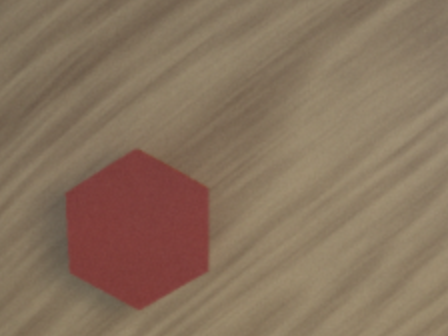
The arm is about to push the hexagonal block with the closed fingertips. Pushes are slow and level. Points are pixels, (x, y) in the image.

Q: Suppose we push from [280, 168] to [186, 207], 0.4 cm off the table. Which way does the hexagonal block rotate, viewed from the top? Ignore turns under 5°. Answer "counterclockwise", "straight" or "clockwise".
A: straight

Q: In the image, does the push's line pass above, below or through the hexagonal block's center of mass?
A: Through it

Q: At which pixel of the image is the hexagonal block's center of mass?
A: [138, 229]

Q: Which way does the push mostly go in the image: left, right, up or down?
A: left
